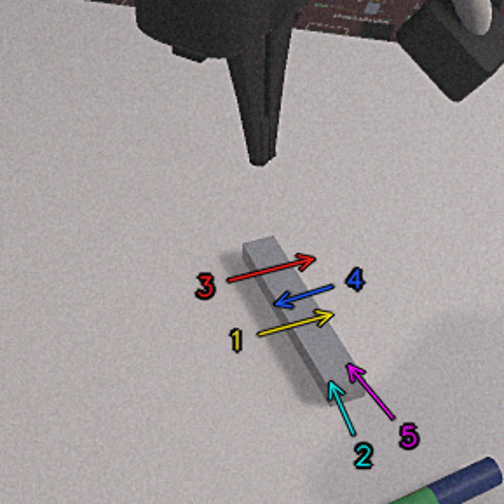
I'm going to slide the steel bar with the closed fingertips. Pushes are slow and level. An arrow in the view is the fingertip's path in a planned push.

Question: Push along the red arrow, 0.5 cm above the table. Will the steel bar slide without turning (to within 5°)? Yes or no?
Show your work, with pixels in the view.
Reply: The push goes from (228, 280) to (312, 259).
In the view, it goes mostly right.
The center of mass is at (299, 315).
The push's line passes above the center of mass.
Pushing right, above the center of mass, turns it clockwise.
Answer: No
